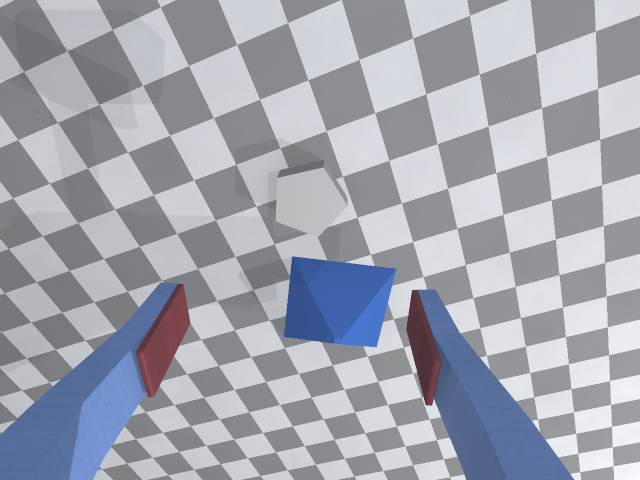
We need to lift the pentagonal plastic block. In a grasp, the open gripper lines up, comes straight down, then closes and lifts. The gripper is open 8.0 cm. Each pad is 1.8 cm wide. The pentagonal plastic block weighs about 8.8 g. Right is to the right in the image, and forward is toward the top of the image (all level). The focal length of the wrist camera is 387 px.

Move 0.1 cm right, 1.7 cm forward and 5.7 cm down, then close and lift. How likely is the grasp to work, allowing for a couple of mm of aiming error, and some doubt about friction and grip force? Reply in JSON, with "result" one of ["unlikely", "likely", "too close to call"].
{"result": "too close to call"}

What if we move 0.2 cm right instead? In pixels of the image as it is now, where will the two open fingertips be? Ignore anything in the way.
(192, 303) and (413, 309)
